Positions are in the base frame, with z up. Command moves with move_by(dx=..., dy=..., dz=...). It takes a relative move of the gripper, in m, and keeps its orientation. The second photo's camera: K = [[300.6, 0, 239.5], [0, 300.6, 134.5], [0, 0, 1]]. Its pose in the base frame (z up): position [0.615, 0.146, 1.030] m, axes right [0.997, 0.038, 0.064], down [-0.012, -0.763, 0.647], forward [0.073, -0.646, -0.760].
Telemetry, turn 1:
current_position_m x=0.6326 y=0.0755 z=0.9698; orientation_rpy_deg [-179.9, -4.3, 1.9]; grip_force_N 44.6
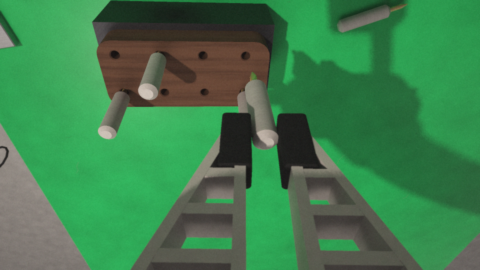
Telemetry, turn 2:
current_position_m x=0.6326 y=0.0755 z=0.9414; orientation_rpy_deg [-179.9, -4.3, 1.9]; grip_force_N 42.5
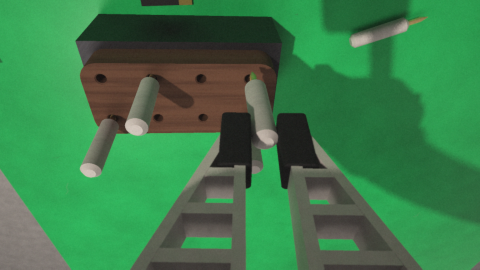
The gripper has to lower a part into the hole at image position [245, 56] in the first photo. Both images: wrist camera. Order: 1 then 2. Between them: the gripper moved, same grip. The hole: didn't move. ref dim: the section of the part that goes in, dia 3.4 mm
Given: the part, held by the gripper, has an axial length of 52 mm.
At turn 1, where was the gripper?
x=0.6326 y=0.0755 z=0.9698
